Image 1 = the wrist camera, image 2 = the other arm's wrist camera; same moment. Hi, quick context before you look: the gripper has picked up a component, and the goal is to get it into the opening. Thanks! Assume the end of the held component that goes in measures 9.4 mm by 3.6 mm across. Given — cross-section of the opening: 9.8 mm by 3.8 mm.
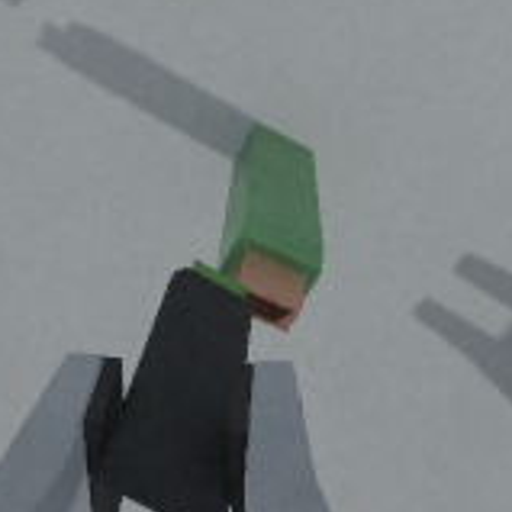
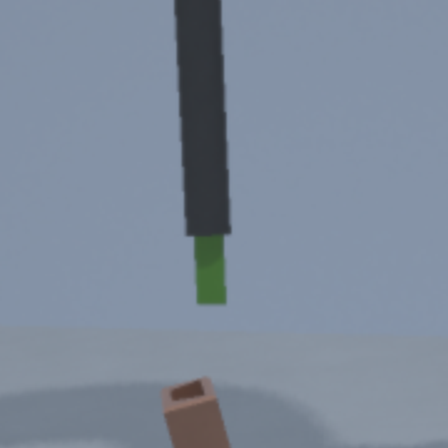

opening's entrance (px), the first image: (263, 308)
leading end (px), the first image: (214, 280)
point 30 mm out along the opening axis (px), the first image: (245, 415)
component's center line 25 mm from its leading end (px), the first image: (201, 337)
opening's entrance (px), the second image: (186, 391)
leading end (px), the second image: (211, 302)
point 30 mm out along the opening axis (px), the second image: (114, 135)
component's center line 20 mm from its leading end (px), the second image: (204, 135)
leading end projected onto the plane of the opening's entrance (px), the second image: (228, 361)
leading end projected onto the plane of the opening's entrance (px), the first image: (220, 257)

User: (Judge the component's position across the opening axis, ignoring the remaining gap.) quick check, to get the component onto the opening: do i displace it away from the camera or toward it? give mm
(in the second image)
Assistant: toward the camera, 10.8 mm

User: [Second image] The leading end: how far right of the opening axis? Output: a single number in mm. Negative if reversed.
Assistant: +5.7

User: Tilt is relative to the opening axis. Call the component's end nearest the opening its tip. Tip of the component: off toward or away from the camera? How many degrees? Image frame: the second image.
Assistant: Toward, 3°

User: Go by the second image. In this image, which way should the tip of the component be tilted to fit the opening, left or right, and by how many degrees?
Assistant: Right, 13 degrees

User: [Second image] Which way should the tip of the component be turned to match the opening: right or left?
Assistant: Right

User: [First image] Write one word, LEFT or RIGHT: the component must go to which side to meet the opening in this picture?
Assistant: RIGHT

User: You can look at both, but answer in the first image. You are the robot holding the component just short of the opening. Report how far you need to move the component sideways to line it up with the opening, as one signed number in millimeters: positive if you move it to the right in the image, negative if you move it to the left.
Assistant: +8.7 mm
